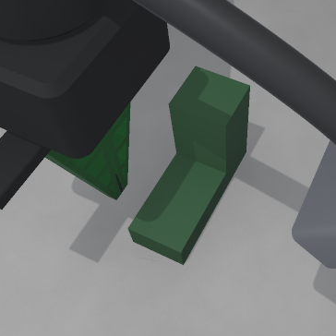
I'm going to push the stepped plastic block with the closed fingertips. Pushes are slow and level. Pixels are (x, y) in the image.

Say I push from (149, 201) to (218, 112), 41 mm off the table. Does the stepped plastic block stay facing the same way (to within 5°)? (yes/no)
yes
